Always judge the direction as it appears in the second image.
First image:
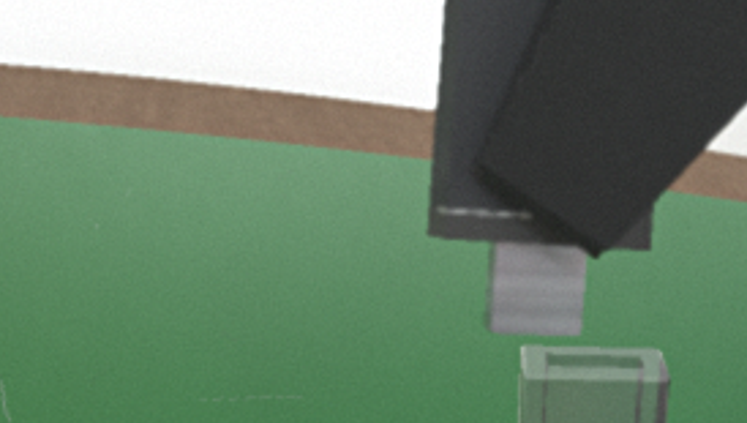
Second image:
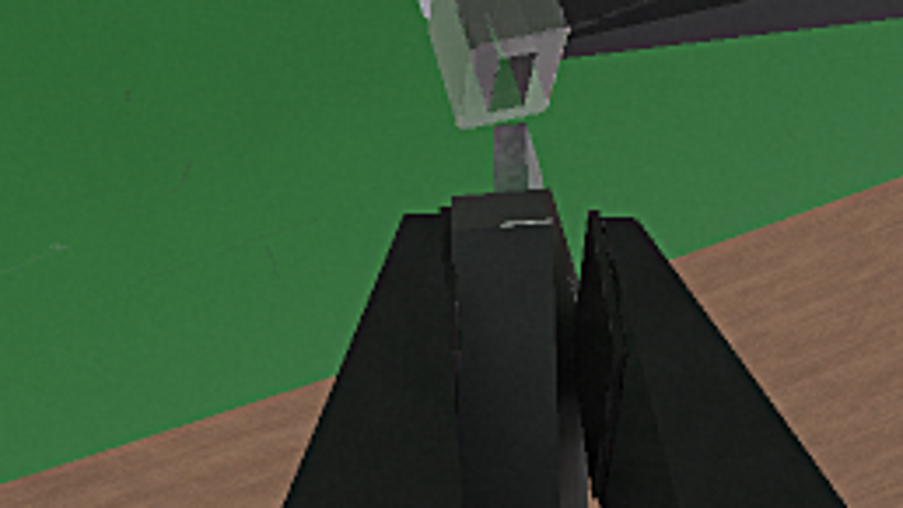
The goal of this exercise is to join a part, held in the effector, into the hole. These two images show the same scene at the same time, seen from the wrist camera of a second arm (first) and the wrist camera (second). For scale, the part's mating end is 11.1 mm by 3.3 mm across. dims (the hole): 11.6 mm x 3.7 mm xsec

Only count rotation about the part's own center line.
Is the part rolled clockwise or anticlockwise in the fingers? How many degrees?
anticlockwise, 14°
